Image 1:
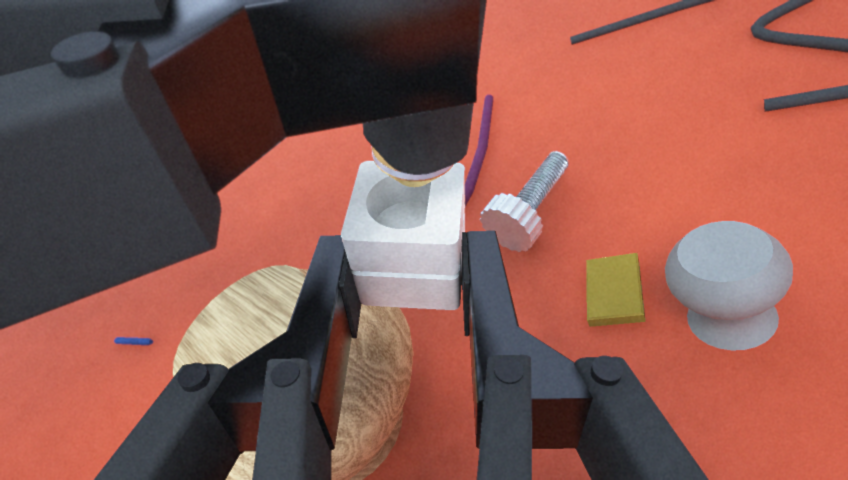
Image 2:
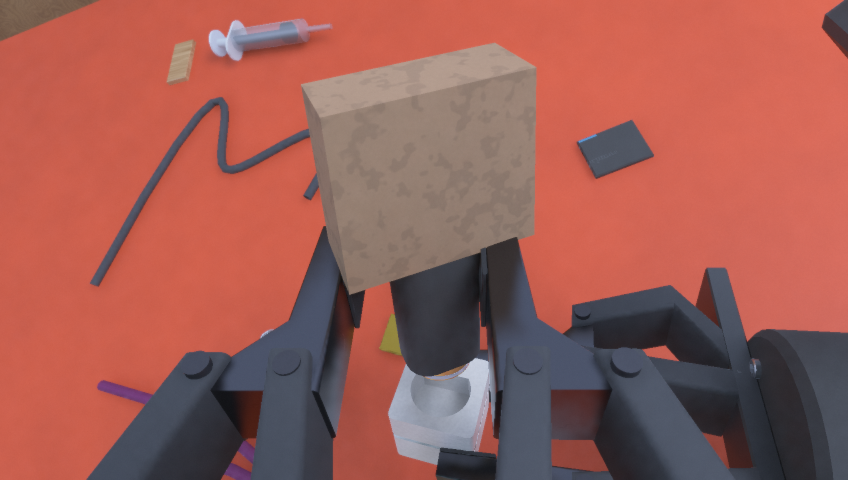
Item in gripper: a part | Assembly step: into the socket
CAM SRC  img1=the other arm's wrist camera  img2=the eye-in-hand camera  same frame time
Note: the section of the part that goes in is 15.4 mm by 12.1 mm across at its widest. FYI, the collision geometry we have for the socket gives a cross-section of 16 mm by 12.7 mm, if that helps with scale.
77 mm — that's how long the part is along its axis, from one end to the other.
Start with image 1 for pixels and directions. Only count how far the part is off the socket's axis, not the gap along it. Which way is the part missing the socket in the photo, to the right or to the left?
It's missing it to the right.
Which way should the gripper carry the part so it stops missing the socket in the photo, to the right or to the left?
It should carry it to the left.
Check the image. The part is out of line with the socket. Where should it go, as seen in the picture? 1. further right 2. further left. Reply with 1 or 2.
2
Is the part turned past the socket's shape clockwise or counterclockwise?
counterclockwise
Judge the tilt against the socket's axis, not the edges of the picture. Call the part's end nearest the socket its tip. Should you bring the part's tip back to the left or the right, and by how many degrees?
The right, 6.1°
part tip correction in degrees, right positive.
6.1
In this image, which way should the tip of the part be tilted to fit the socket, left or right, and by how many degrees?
Right, 6.1 degrees
